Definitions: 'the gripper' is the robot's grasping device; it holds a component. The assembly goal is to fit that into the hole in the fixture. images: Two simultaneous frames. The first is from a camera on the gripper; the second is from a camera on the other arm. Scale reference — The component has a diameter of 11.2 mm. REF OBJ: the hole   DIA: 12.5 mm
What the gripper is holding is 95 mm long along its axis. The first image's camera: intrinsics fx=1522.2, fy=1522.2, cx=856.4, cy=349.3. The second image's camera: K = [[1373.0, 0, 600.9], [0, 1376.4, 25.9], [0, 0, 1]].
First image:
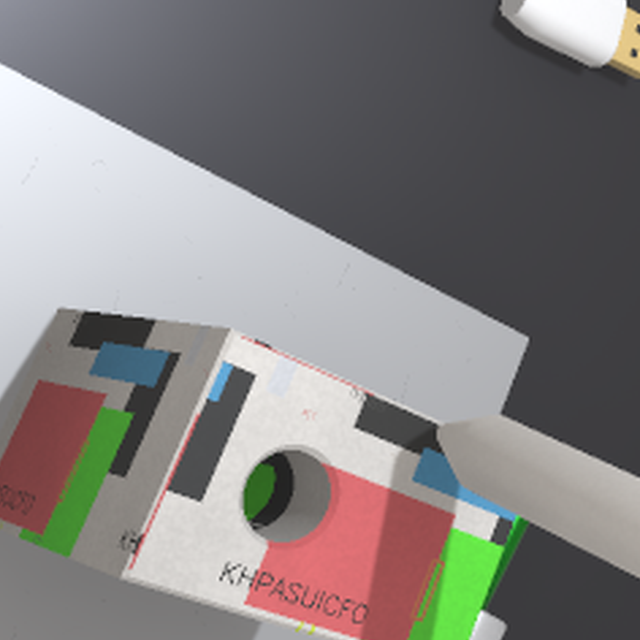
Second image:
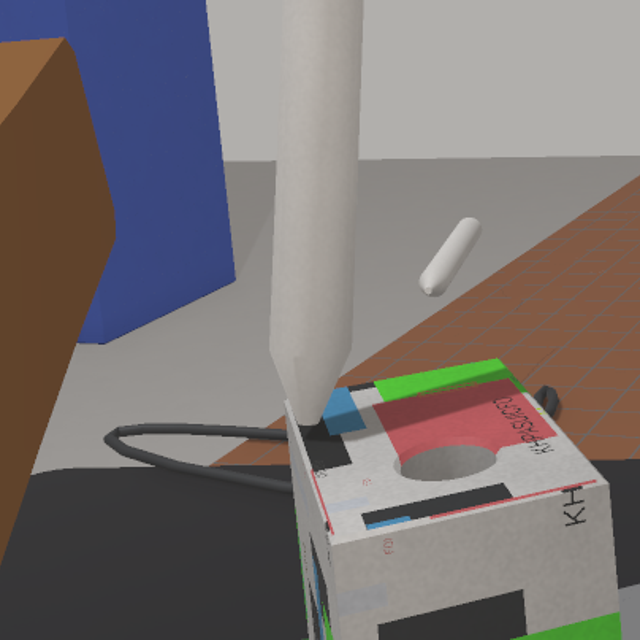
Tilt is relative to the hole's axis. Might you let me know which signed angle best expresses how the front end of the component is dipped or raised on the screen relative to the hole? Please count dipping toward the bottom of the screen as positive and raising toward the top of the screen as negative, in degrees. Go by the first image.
-10°
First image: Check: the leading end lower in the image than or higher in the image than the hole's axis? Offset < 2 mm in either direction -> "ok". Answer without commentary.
Higher
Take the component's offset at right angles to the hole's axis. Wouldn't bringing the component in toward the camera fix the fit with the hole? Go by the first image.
Yes
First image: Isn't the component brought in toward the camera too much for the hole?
No
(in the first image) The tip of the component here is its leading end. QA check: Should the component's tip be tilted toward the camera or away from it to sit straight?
The tip should be tilted 6° away from the camera.
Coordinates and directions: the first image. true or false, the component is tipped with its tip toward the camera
true
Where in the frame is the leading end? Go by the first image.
(444, 432)
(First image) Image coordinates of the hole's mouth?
(290, 496)
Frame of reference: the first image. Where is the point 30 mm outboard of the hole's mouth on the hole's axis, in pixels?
(412, 529)
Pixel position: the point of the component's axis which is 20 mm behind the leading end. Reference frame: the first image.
(532, 475)
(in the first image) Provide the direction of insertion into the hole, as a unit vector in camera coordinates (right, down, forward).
[-0.74, -0.06, 0.67]
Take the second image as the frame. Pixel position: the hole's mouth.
(448, 458)
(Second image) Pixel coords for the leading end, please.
(308, 423)
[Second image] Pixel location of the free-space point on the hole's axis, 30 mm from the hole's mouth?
(426, 230)
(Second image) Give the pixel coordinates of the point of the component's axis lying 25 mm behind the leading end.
(314, 239)
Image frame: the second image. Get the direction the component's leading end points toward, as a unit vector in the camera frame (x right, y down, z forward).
[-0.02, 1.00, -0.09]
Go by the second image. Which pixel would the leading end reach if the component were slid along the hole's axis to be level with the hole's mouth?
(309, 437)
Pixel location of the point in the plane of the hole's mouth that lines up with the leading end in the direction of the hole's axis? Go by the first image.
(436, 431)
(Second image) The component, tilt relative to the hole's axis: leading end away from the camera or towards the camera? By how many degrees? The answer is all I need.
Towards, 9°
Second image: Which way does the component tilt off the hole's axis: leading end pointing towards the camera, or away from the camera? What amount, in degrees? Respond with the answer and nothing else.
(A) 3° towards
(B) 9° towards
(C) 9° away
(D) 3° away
B
